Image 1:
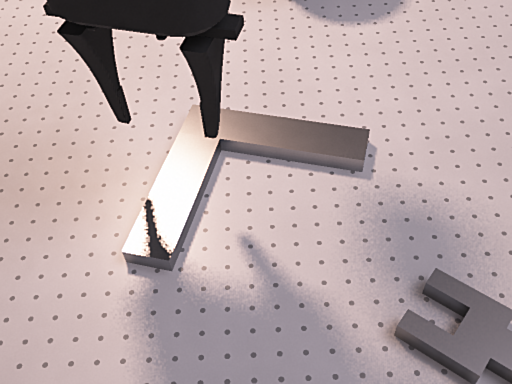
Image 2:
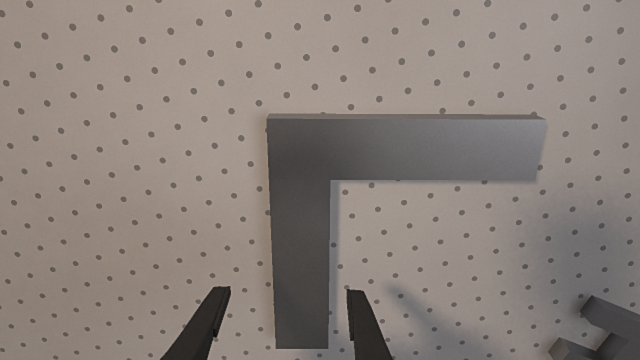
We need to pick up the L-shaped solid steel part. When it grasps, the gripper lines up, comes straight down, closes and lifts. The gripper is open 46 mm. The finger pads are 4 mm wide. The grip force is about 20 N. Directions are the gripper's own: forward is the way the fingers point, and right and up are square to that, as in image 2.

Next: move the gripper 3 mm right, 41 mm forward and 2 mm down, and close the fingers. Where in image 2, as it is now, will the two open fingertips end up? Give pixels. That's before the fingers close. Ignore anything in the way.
[253, 245] and [347, 247]

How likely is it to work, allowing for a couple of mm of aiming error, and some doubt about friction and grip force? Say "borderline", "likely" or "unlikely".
borderline

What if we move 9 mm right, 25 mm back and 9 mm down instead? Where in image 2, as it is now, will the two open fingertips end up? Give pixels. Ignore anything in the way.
[242, 353] and [373, 356]

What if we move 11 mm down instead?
[232, 313] and [345, 316]
